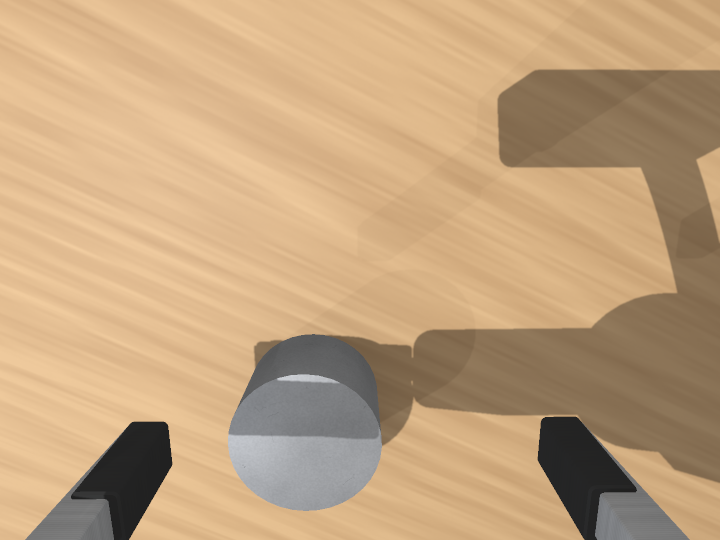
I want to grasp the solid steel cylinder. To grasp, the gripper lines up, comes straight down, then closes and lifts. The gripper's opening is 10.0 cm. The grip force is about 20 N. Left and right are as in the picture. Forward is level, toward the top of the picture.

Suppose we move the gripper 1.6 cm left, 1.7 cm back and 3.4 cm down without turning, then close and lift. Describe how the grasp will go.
It's held firmly, and lifts cleanly.
